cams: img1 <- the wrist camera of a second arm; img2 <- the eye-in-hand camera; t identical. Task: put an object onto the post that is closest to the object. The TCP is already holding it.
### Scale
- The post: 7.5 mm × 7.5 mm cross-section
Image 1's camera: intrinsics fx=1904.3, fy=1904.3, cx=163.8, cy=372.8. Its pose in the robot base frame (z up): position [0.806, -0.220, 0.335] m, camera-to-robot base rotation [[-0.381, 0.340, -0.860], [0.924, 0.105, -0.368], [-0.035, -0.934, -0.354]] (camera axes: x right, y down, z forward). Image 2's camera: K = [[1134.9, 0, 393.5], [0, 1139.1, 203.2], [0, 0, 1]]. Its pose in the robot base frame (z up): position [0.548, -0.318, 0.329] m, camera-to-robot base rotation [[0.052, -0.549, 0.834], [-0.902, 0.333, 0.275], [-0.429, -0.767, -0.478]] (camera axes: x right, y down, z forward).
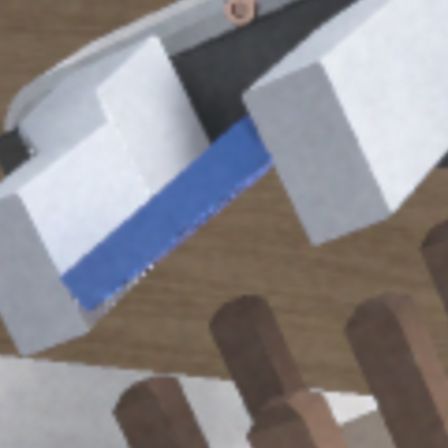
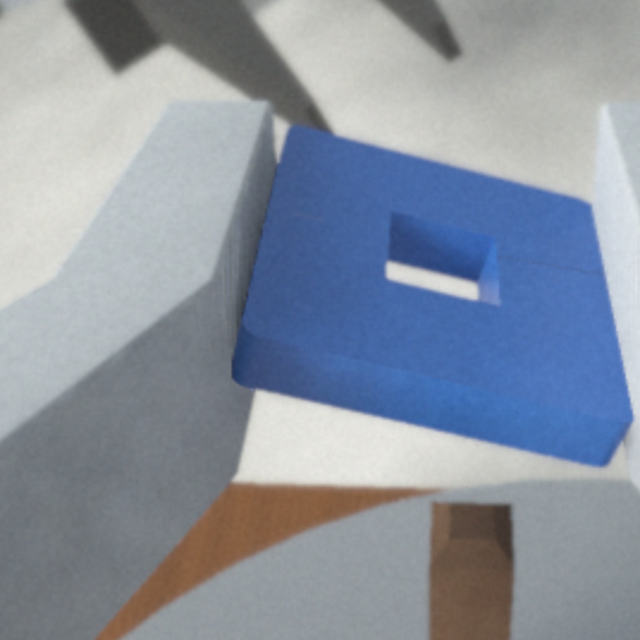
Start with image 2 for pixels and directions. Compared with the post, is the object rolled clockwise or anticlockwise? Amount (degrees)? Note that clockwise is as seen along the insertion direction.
anticlockwise, 1°
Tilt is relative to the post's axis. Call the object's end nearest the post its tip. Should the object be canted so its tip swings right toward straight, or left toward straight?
Right
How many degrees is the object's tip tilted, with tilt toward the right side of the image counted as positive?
-16°
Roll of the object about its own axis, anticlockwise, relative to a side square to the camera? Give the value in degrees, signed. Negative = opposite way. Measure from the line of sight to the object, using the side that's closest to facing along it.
12
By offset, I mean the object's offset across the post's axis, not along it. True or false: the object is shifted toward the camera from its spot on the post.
False
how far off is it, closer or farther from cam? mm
farther, 2 mm
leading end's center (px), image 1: (220, 206)
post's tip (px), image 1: (278, 400)
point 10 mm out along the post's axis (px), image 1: (242, 321)
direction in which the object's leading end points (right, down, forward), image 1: [0.63, 0.77, 0.03]
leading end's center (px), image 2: (425, 304)
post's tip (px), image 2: (472, 521)
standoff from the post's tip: 23 mm
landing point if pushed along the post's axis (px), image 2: (425, 505)
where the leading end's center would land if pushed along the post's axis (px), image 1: (306, 395)
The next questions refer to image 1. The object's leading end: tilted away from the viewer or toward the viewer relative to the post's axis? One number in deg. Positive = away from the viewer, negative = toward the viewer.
-7
